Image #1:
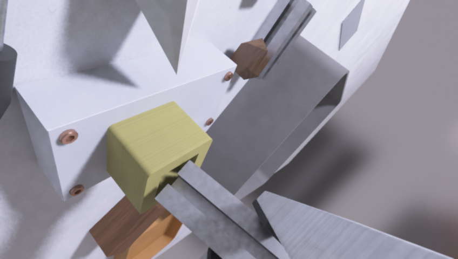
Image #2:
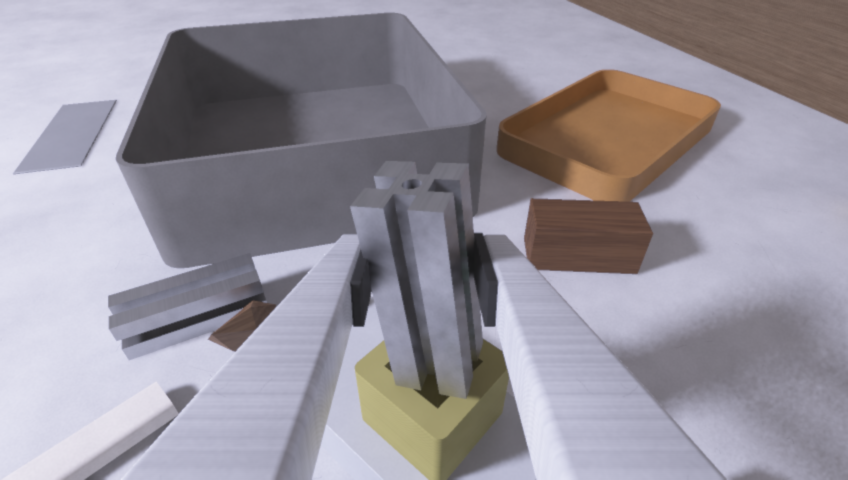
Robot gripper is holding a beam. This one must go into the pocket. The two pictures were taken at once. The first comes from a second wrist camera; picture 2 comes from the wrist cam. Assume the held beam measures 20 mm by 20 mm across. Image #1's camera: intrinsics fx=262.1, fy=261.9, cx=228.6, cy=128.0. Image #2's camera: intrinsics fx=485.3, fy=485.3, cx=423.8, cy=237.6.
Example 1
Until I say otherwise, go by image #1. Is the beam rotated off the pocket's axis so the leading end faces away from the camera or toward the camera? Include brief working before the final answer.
If it were straight, the beam would be seen about 74° from end-on
It's seen about 76° from end-on
Its tail end leans 76 - 74 = 2° away from the camera, so its leading end points toward the camera
=> Toward
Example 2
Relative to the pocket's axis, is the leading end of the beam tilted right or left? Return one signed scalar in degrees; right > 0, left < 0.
-8
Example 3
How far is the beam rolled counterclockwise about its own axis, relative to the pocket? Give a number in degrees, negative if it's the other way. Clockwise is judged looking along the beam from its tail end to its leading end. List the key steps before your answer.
Across its leading end, its midline runs from (159, 202) to (191, 166)
Matched to the pocket, that would run from (158, 199) to (190, 170)
So it's rolled about 24° counterclockwise
=> +24
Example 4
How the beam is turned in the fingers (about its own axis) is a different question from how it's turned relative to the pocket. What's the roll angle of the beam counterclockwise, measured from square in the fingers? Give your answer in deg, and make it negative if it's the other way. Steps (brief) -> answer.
Across its leading end, its midline runs from (159, 202) to (191, 166)
Square in the fingers, that would run from (161, 203) to (190, 165)
So it's rolled about 18° clockwise
=> -18
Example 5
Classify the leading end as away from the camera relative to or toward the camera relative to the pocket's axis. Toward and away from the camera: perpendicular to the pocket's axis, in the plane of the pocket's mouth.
Toward
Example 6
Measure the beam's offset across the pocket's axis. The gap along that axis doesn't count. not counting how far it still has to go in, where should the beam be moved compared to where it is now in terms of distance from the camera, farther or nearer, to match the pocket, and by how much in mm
farther, 1.2 mm
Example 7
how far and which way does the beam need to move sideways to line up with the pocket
2.3 mm right
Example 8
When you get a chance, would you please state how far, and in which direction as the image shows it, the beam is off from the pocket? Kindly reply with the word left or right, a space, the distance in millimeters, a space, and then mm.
left 2.3 mm
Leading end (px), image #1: (175, 184)
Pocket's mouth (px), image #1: (176, 176)
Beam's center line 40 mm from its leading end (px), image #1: (250, 247)
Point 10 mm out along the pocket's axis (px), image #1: (191, 193)
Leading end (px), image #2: (440, 363)
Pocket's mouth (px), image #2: (433, 363)
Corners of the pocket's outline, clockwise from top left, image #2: (383, 365), (430, 324), (483, 361), (437, 408)
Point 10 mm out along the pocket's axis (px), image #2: (434, 341)
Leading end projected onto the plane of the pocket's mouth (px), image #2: (440, 368)
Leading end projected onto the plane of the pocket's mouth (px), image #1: (171, 179)
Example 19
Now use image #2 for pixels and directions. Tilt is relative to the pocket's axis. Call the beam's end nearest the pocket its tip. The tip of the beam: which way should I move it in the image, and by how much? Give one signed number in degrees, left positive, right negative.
7°
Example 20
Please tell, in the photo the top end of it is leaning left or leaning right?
left
